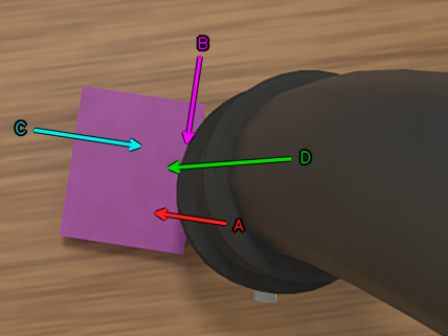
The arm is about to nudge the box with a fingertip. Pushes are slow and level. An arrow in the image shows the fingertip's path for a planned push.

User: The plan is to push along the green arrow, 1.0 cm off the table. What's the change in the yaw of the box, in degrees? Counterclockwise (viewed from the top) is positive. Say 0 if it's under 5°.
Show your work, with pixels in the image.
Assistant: The push goes from (290, 158) to (170, 167).
In the image, it goes mostly left.
The center of mass is at (132, 171).
The push's line passes through the center of mass.
Pushing left, through the center of mass, slides it with almost no turn.
Answer: 0
